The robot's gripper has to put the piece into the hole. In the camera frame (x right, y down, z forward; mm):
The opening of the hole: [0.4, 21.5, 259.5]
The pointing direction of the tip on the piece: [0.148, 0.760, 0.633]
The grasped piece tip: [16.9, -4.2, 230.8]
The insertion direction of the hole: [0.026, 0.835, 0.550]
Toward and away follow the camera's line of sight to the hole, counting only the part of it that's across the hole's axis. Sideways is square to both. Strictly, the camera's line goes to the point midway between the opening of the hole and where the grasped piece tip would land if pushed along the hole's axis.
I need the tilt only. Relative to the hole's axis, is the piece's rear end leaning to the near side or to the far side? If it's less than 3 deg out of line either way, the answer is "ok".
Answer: Near side
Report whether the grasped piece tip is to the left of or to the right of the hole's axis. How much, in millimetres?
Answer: Right, 18 mm
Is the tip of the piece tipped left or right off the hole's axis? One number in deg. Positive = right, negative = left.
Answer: 7
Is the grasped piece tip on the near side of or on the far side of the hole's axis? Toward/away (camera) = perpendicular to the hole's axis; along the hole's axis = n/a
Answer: Near side
